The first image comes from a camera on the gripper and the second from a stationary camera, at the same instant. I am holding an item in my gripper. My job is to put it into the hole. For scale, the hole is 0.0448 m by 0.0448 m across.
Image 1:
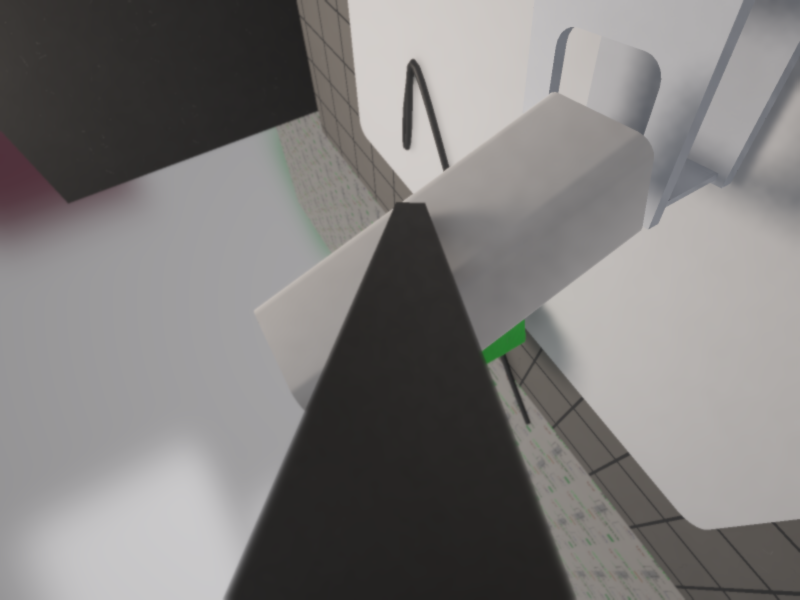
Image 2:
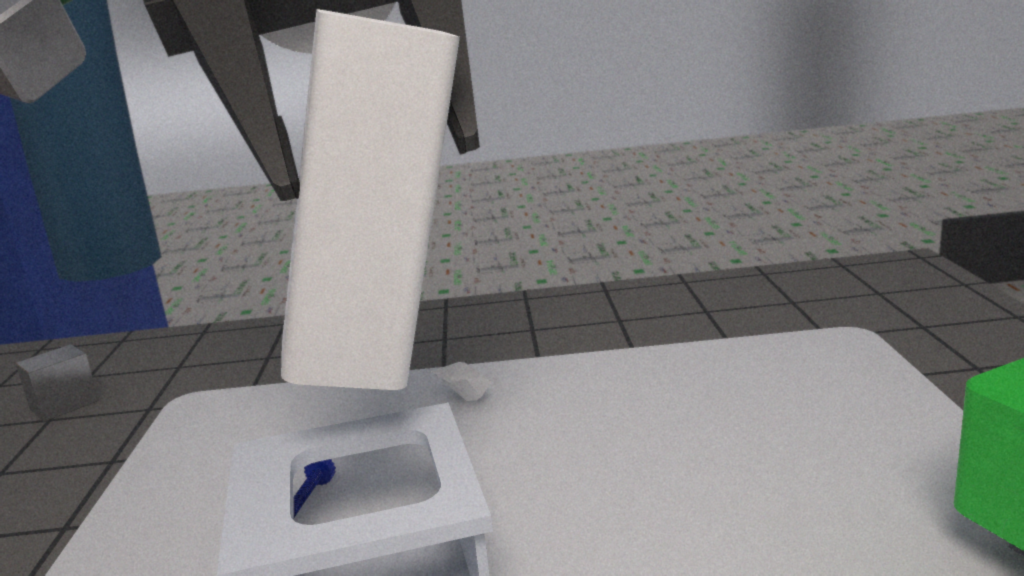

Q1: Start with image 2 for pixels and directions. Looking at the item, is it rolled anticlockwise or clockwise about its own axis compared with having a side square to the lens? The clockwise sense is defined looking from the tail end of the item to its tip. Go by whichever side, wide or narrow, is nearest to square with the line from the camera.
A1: Anticlockwise
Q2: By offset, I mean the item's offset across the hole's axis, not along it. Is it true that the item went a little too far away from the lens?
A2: Yes
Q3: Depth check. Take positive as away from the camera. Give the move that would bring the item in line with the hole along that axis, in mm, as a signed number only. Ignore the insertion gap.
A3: -26.7
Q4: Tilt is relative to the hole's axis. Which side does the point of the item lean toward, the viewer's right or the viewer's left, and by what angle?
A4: The viewer's left, 15°
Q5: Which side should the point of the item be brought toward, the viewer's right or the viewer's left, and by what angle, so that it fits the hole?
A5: The viewer's right, 15°
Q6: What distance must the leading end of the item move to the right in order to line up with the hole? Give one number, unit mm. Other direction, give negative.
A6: 0.3
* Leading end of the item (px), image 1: (594, 164)
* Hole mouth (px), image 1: (593, 106)
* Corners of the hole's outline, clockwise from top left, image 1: (559, 21), (669, 59), (626, 187), (542, 138)
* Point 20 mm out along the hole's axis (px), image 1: (550, 125)
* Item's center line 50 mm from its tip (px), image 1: (465, 261)
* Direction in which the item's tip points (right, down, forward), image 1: [0.80, -0.60, 0.04]
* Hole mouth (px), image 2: (363, 473)
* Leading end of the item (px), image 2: (342, 361)
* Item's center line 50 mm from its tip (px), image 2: (361, 215)
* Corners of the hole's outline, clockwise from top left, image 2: (290, 452), (423, 426), (445, 497), (289, 530)
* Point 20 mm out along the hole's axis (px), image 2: (353, 416)
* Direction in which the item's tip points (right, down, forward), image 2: [-0.17, 0.94, 0.29]
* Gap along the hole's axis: 26.9 mm
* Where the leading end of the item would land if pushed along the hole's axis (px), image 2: (355, 433)
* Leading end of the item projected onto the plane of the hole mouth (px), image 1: (656, 134)
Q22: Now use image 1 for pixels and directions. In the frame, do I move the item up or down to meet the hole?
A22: up
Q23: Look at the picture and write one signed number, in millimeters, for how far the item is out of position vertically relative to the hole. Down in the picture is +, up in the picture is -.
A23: +17.6 mm
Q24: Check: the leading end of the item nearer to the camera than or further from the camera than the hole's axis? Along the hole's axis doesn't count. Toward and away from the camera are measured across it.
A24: Nearer
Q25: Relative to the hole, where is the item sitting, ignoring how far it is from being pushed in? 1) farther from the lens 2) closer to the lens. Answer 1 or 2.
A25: 2
